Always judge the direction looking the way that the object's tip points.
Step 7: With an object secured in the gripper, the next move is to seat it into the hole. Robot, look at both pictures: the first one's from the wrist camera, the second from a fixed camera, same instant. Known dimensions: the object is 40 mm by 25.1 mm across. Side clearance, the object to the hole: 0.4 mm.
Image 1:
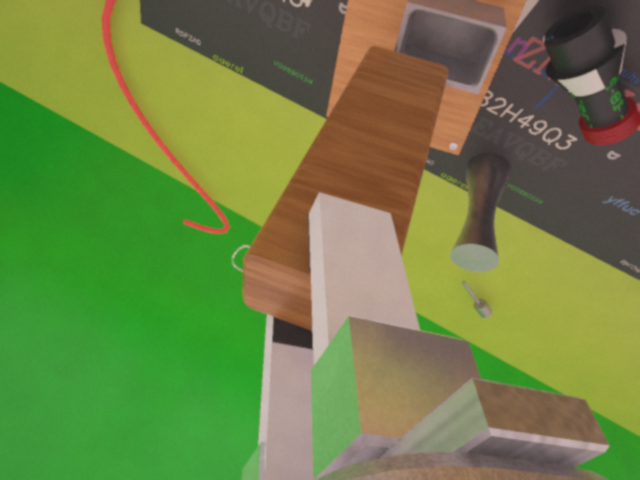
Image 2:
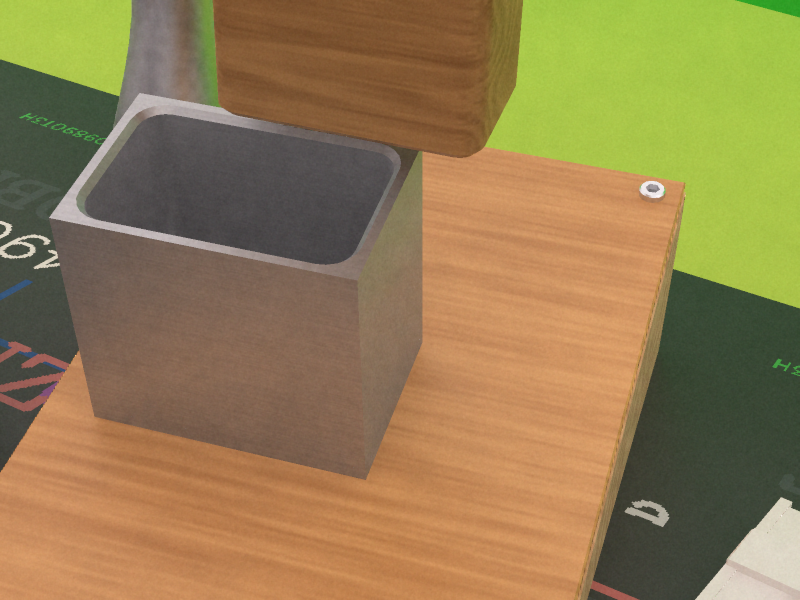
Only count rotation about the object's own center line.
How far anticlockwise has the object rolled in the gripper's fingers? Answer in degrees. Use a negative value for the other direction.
11
